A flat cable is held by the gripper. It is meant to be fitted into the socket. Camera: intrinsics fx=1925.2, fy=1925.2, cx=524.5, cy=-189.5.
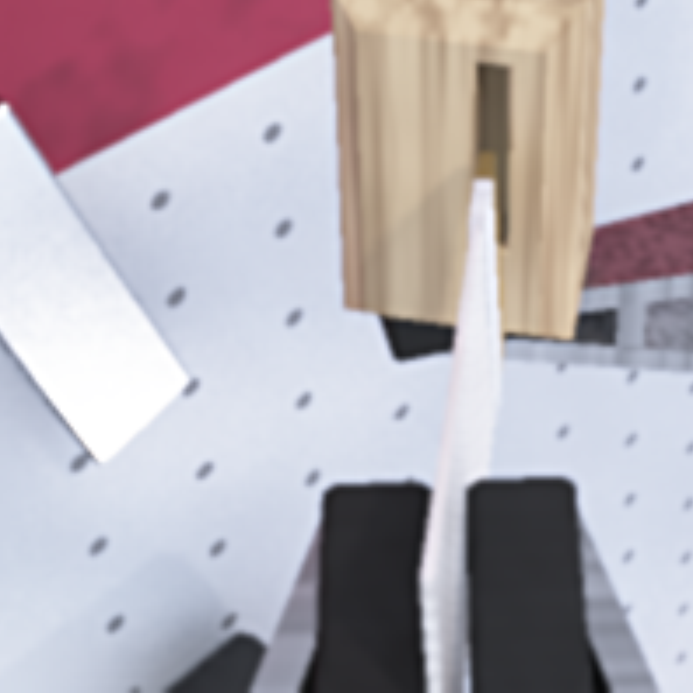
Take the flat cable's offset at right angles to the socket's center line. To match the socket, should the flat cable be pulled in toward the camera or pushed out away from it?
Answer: Pulled in
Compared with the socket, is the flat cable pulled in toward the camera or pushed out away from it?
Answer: Pushed out
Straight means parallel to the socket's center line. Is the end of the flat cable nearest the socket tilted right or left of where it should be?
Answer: left
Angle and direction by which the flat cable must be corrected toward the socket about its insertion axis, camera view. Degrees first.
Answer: 4.7° clockwise
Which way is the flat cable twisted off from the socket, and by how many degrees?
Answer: Counterclockwise, 4.7°
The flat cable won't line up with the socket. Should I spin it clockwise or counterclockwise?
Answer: Spin it 4.7° clockwise.
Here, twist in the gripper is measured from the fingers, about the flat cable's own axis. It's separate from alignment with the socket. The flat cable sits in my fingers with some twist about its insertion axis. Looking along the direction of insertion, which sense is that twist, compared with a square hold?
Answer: Counterclockwise
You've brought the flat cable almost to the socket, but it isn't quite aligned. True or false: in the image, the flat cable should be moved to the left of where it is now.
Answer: True
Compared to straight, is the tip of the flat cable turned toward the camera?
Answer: No
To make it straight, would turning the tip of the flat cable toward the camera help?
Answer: Yes
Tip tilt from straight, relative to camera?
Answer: 12.3° away from the camera.
